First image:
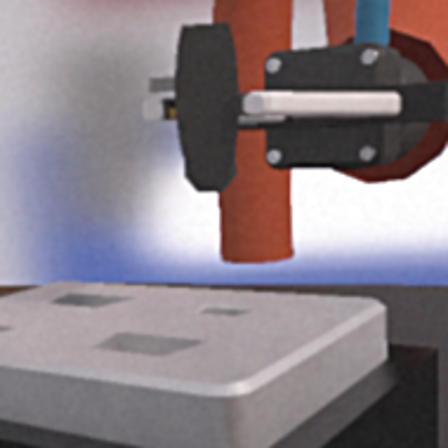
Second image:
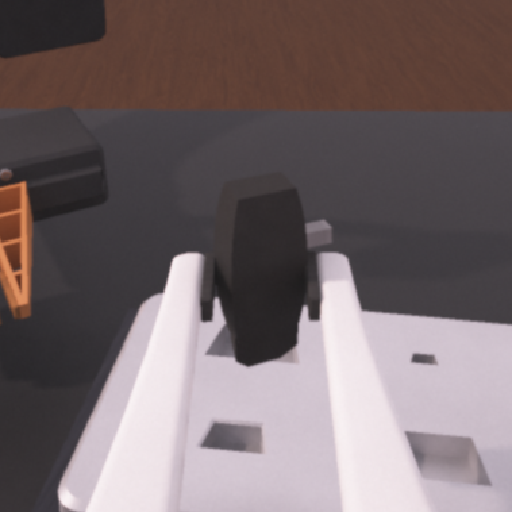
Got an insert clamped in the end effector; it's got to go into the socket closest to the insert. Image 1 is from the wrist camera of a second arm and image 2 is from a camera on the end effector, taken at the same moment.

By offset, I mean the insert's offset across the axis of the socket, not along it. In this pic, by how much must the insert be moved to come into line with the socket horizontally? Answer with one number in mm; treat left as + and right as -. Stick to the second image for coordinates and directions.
+5.2 mm
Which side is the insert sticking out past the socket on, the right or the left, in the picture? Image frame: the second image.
right
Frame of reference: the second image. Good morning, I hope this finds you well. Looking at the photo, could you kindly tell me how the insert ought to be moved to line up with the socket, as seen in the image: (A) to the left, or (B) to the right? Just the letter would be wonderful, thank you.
A
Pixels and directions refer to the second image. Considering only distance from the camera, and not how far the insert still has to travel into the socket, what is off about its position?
It is too close to the camera
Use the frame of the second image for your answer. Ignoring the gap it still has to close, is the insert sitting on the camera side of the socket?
Yes
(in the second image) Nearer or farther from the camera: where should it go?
farther
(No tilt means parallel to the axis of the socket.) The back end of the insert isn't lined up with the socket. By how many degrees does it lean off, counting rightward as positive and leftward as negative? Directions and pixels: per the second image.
-1.6°
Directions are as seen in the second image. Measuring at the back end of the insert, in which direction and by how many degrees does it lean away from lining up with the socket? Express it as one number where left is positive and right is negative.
+1.6°
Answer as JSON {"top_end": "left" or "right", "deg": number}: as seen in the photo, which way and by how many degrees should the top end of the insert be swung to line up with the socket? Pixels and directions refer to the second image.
{"top_end": "right", "deg": 1.6}
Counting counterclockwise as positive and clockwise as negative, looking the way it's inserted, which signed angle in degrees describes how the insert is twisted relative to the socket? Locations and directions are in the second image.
29.5°
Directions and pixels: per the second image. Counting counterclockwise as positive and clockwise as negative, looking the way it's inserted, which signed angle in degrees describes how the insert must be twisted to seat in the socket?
-29.5°
